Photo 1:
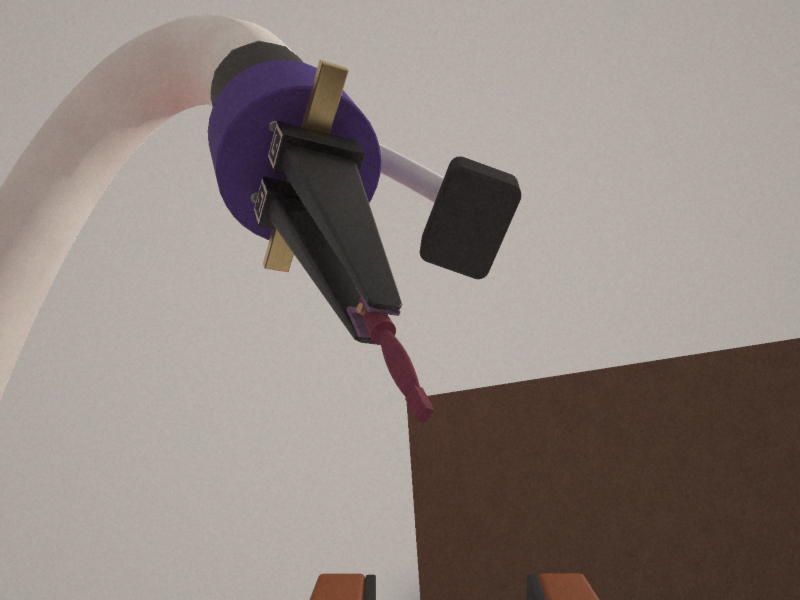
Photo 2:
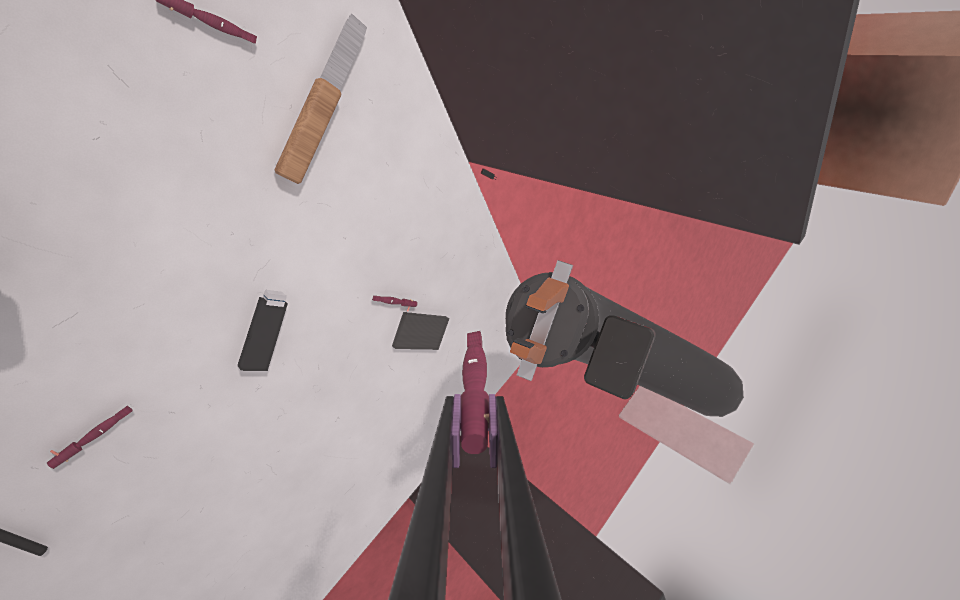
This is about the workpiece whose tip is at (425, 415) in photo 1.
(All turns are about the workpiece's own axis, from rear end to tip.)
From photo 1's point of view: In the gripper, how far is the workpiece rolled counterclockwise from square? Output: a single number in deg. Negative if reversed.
-13

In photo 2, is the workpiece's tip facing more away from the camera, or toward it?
away

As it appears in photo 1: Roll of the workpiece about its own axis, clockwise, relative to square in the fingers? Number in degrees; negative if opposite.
13

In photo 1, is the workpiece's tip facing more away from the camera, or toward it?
toward
